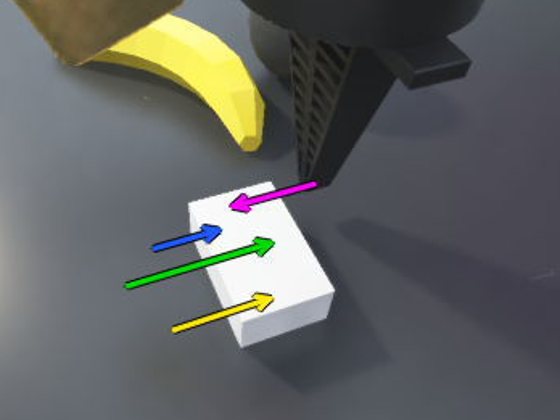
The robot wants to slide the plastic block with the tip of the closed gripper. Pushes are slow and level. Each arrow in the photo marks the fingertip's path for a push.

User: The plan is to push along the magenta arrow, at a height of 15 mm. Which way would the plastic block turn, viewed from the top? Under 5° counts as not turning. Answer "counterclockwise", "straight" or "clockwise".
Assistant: counterclockwise
